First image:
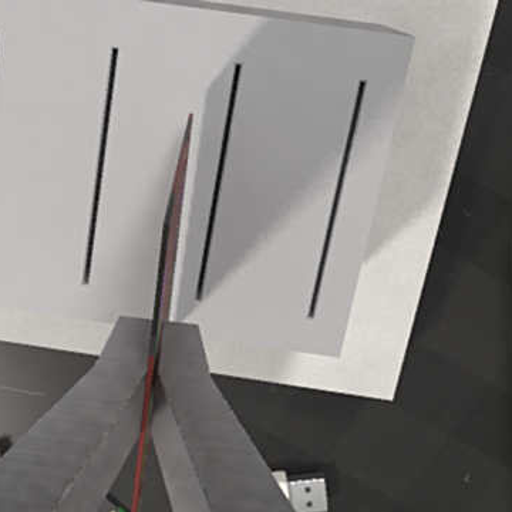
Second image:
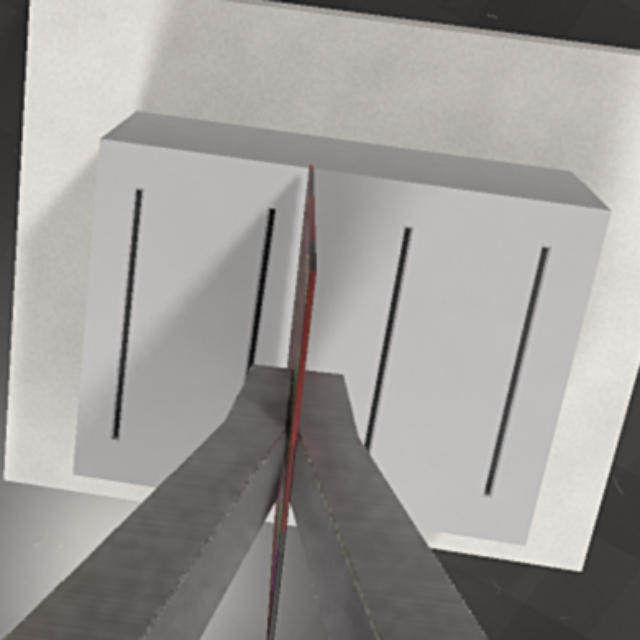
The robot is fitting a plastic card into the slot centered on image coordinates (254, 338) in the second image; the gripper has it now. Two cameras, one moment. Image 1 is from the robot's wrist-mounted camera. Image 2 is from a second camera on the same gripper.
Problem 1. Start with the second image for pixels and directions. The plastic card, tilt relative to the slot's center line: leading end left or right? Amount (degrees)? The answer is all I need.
1° left
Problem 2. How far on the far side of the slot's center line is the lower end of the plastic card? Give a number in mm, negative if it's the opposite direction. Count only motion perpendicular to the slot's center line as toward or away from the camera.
-10.7
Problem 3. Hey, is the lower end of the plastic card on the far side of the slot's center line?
No
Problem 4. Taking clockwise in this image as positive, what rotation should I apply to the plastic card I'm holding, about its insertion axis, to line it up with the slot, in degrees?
+2°
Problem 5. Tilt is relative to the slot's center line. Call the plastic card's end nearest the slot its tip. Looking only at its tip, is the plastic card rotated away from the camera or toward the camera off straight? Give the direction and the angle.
Away from the camera, 2°
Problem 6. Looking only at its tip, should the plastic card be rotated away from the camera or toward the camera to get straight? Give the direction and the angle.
Toward the camera, 2°
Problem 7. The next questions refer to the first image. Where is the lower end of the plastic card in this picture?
(177, 233)
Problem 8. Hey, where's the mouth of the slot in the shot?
(217, 188)
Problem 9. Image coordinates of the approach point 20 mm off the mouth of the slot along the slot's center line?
(218, 209)
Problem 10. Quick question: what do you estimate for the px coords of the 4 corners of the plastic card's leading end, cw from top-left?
(188, 119), (192, 119), (166, 337), (163, 337)
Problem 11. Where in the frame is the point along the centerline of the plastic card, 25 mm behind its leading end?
(170, 268)
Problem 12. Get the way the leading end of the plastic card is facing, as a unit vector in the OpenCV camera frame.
[0.14, -0.39, 0.91]
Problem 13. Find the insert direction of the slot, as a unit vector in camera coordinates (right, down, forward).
[0.11, -0.37, 0.92]
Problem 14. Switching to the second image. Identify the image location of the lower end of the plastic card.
(296, 302)
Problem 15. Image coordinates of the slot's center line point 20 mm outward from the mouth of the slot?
(246, 371)
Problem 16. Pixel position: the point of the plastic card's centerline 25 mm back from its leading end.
(294, 338)
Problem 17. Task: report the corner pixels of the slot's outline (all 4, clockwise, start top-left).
(268, 213), (275, 214), (241, 453), (235, 452)
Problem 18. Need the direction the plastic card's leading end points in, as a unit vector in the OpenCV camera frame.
[0.08, -0.34, 0.94]
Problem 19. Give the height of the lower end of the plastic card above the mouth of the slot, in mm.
4.7
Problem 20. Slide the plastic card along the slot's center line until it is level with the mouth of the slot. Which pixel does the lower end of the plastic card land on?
(297, 295)
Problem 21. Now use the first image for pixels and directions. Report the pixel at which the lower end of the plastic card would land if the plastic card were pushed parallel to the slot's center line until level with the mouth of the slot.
(177, 228)
